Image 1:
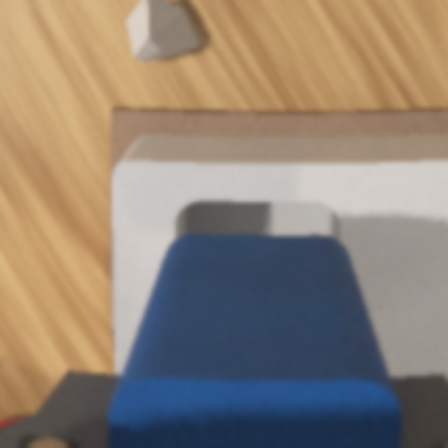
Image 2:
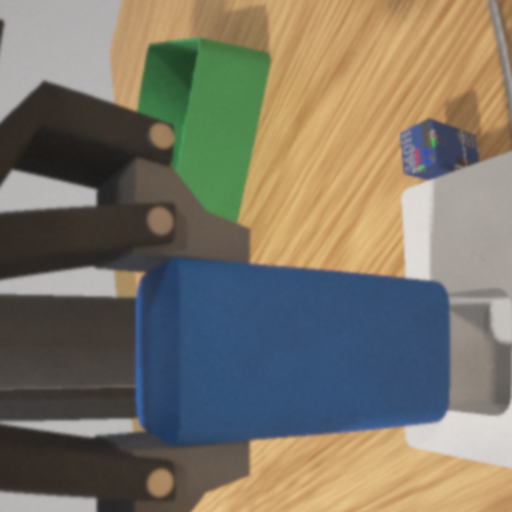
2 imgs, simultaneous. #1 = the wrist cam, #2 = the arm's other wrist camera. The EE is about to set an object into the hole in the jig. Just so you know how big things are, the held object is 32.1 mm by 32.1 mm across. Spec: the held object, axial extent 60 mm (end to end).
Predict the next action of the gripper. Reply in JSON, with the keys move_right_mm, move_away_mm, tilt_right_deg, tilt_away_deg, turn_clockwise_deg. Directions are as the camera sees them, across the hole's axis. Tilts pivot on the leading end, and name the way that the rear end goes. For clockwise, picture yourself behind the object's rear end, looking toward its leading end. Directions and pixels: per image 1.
{"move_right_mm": 0.0, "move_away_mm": 0.0, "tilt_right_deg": 0, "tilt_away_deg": 0, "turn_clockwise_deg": 0}
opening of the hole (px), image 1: (256, 277)
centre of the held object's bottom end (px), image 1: (256, 319)
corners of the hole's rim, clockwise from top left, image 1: (174, 199), (340, 200), (337, 348), (174, 347)
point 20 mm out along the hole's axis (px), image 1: (256, 312)
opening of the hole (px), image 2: (465, 352)
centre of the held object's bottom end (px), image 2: (402, 351)
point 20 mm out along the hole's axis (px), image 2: (412, 352)
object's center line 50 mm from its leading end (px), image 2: (206, 351)
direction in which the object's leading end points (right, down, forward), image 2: [0.94, 0.00, 0.35]
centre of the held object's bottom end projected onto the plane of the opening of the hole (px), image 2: (465, 351)
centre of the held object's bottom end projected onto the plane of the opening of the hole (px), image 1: (256, 277)
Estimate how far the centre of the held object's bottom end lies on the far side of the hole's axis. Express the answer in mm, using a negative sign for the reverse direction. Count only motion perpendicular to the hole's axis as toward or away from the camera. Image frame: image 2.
0.0
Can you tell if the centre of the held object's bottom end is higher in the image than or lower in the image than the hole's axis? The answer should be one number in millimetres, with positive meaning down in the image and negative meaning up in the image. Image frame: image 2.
0.0
